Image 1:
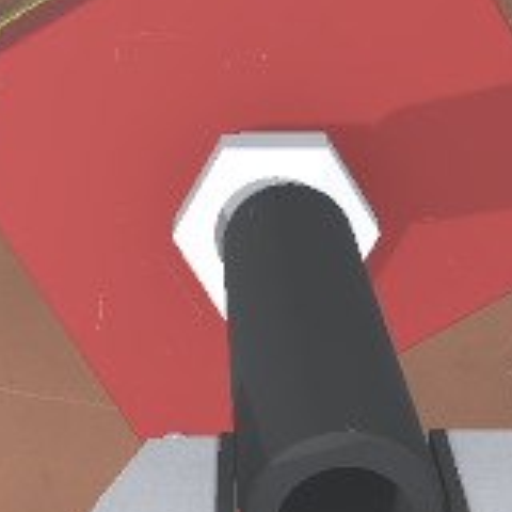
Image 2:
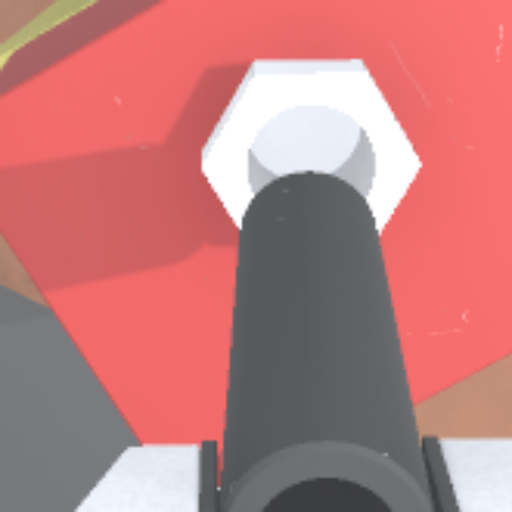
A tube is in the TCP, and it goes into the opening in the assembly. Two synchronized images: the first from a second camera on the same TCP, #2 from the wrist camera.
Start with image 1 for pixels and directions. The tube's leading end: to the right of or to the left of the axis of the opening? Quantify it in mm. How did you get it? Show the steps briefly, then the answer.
Tip at (288, 246), opening at (275, 235)
Gap along the axis ≈ 19.7 mm
Pushed straight in, it lands at (284, 206)
Its miss has a component of 11.1 px to the right
Scale that way ≈ 5.86 px/mm
Offset = 11.1 / 5.86 = 1.9 mm
So: right, 1.9 mm
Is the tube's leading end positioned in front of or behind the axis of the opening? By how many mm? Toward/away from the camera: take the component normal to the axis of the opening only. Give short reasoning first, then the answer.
Image 1: tip at (288, 246), opening at (275, 235)
Image 2: tip at (308, 237), opening at (311, 166)
Let g be the gap along the axis, d the offset away from image 1's camera, and s the offset to the right in image 1
s ≈ 1.9 mm
In image 1 it looks 1.8 mm out along the axis: 0.33 g + 0.94 d - 0.01 s = 1.8
In image 2 it looks 10.3 mm out along the axis: 0.29 g - 0.95 d - 0.11 s = 10.3
Solving: g = 19.8 mm, d = -5.0 mm
So: in front, 5.0 mm
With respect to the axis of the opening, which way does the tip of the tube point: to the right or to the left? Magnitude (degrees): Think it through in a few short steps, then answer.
Tip at (288, 246)
50 mm back along its center line: (315, 384)
If it were straight, that would be at (301, 388)
The difference has a component of 14.5 px to the right
At about 8.27 px/mm, that's 14.5 / 8.27 = 1.8 mm
Its tail end leans asin(1.8 / 50) = 2° that way, so its tip points to the left
So: left, 2 deg
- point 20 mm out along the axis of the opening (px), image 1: (278, 278)
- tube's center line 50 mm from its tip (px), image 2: (317, 386)
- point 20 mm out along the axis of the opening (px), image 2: (318, 205)
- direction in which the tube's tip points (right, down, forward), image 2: [0.03, -0.23, 0.97]
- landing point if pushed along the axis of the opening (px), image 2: (301, 197)
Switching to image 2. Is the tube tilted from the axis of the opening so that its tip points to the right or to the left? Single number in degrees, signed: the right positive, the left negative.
2
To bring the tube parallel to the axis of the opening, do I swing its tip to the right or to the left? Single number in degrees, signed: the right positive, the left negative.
-2
